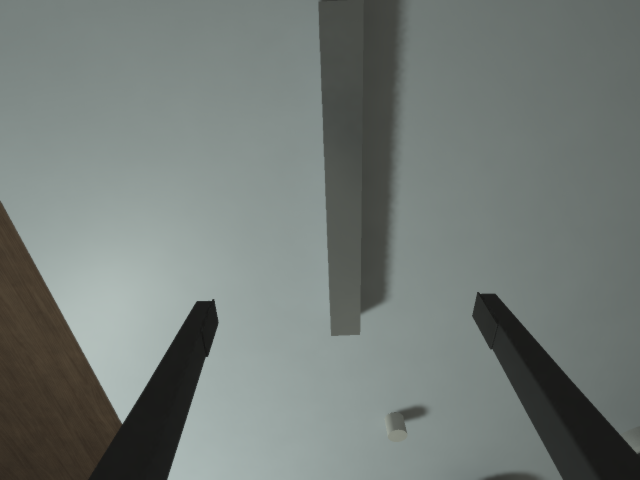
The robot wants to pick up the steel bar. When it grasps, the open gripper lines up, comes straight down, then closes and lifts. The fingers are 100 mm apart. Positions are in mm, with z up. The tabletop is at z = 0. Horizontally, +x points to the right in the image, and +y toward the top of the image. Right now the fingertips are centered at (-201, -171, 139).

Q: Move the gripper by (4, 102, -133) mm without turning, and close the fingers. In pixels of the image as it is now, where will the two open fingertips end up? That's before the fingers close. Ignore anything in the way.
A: (251, 13) and (430, 9)

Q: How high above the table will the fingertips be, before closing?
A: 6 mm

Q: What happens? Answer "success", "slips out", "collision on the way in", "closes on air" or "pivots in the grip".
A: pivots in the grip

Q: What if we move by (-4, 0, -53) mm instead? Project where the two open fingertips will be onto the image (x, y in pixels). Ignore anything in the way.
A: (231, 243) and (429, 238)

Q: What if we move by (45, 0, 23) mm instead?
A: (336, 353) and (631, 345)
